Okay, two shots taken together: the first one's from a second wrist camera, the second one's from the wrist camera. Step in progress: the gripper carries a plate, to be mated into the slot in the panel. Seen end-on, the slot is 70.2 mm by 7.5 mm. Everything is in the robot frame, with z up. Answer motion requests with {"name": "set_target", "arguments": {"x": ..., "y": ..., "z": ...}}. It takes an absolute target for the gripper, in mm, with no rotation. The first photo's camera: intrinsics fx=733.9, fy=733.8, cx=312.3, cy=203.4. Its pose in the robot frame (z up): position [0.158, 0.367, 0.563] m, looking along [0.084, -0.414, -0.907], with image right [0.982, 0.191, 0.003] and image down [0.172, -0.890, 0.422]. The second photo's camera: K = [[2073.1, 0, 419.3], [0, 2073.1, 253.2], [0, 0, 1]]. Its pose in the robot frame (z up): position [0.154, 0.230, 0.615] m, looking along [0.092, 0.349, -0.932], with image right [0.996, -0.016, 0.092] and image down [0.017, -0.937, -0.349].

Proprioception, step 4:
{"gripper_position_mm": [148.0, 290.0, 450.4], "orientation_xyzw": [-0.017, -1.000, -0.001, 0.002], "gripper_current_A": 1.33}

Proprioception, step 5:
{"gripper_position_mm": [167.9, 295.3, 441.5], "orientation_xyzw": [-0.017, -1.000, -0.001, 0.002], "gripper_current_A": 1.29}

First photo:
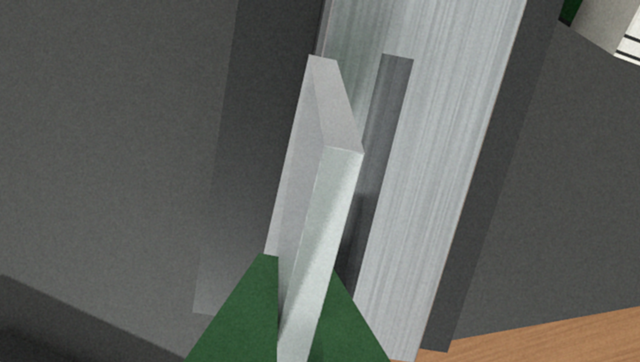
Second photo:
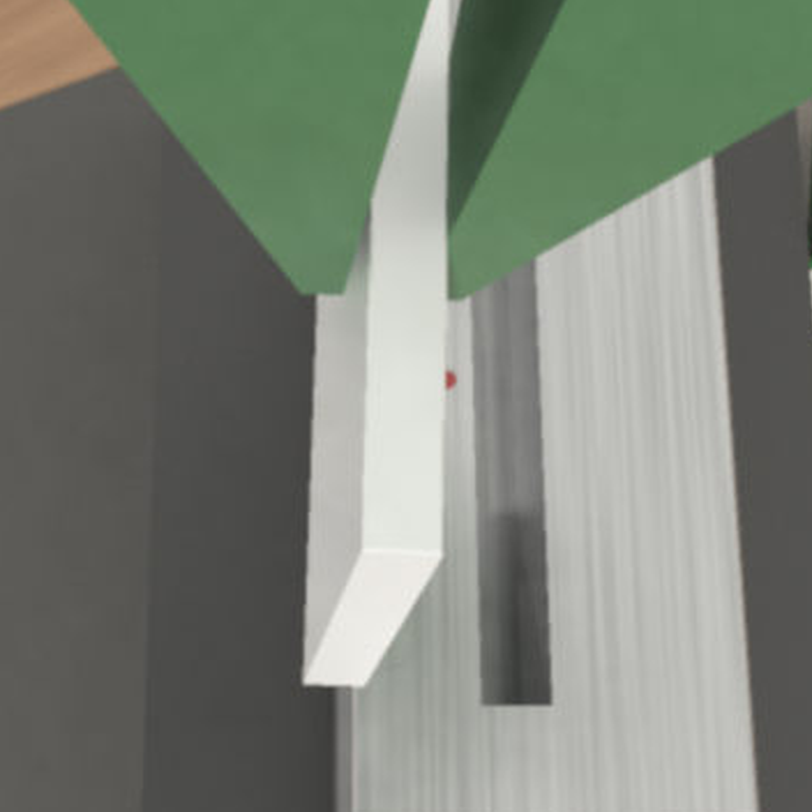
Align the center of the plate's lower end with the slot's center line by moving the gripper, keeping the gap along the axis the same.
{"name": "set_target", "arguments": {"x": 186.3, "y": 295.6, "z": 441.5}}
